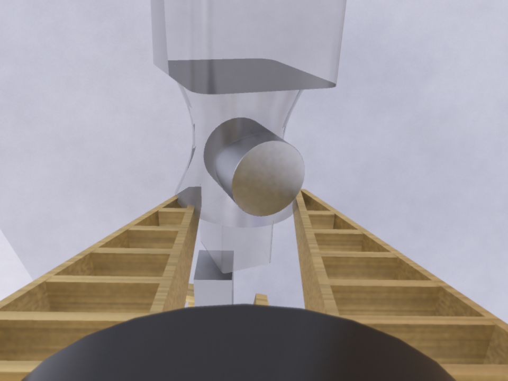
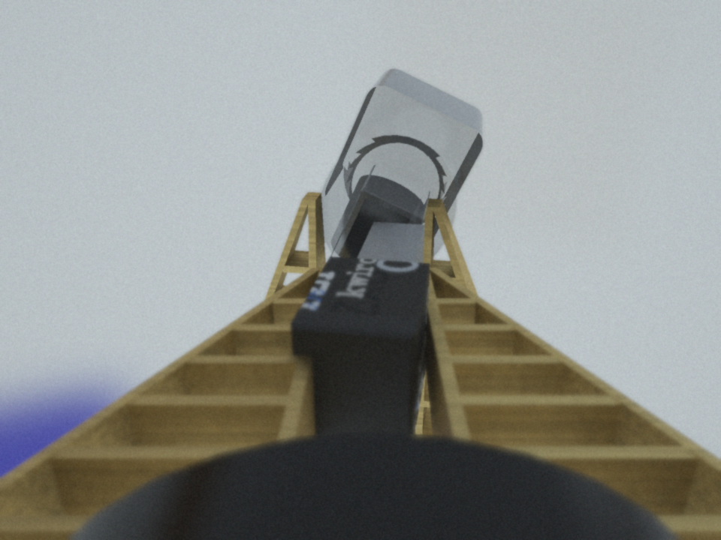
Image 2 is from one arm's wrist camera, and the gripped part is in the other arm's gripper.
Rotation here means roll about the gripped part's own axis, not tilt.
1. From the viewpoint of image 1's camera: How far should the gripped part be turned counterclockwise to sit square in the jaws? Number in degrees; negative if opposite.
-24
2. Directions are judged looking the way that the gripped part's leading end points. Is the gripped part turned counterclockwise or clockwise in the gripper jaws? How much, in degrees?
counterclockwise, 24°
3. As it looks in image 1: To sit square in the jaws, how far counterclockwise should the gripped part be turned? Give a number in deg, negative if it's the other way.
-24
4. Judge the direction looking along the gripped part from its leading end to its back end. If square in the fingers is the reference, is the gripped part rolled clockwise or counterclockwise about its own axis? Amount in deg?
clockwise, 24°
